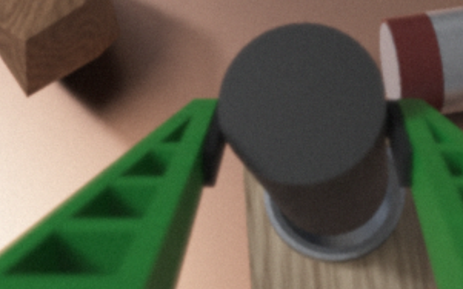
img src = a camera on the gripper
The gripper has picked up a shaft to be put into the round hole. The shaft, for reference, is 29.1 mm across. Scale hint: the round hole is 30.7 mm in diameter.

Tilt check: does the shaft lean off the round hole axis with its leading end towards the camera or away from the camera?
away
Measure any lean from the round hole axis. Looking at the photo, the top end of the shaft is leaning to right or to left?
left
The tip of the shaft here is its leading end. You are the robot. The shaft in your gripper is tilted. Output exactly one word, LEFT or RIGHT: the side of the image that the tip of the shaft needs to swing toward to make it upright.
LEFT
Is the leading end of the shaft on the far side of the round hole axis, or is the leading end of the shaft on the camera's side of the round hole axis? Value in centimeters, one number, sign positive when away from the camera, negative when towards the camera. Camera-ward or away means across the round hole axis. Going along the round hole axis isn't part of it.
-0.05
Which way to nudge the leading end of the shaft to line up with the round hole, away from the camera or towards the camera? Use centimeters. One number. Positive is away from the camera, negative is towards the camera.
+0.05
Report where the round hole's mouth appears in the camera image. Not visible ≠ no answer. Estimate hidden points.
x=334, y=188
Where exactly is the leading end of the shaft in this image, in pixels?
x=330, y=177
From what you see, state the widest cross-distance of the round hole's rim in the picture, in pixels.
116 px
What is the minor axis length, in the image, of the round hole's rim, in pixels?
112 px
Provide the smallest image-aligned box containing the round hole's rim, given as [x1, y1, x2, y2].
[276, 133, 392, 246]
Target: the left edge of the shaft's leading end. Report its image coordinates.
x=273, y=172
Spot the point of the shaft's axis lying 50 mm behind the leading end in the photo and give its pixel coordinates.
x=311, y=127
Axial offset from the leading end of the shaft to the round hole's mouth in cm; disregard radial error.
1.12 cm
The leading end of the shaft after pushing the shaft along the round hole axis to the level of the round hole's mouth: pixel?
x=329, y=189
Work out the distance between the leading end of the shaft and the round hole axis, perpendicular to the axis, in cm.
0.14 cm
